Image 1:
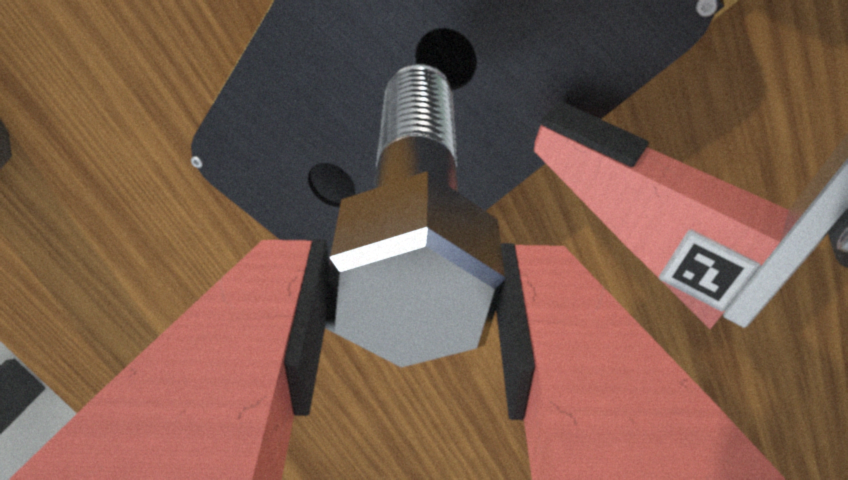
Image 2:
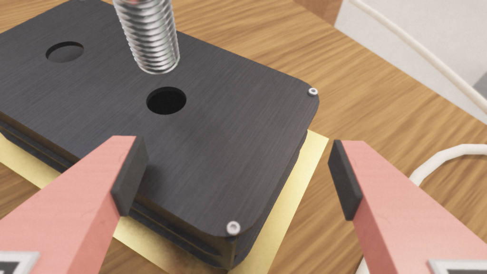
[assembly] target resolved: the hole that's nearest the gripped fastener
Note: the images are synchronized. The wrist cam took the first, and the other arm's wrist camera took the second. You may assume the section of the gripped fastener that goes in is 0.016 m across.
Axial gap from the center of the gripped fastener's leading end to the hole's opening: 0.0216 m
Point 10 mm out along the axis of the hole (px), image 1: (434, 75)

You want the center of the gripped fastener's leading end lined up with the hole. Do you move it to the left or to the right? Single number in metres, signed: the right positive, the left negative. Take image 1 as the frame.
0.0002
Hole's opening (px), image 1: (445, 60)
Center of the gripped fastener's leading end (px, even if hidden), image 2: (158, 57)

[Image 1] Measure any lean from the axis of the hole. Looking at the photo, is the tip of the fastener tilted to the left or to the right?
To the left.

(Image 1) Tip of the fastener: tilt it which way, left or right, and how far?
17.4° to the right

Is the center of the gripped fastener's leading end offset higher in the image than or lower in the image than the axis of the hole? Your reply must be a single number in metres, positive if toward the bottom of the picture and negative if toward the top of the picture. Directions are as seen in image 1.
-0.0001

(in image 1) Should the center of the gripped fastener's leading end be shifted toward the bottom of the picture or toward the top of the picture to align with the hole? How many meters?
Down, 0.0001 m
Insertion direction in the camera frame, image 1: [0.31, -0.60, 0.74]
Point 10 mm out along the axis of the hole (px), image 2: (162, 82)
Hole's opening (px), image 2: (166, 100)
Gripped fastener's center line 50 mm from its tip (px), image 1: (414, 222)
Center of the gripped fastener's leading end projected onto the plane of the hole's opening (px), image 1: (444, 59)
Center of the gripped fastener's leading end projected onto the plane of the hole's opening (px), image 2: (166, 99)
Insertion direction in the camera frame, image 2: [-0.07, 0.61, 0.79]
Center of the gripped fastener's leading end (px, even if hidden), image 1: (418, 94)
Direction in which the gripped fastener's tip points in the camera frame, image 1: [0.01, -0.63, 0.78]
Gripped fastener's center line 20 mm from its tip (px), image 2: (147, 17)
